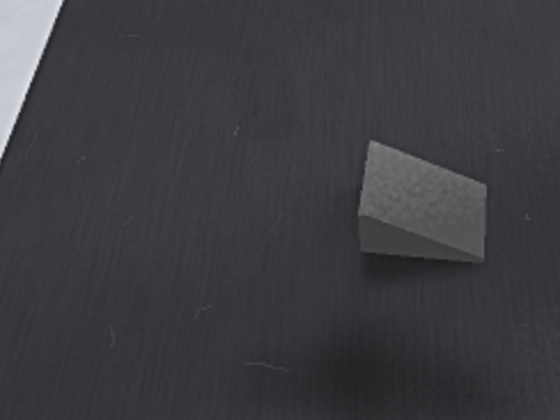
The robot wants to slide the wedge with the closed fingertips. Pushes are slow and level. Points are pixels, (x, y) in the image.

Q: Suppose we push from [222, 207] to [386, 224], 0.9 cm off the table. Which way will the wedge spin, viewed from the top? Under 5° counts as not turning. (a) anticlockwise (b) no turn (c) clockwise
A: a

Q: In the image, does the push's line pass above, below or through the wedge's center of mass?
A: Below it

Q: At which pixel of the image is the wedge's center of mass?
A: [409, 205]
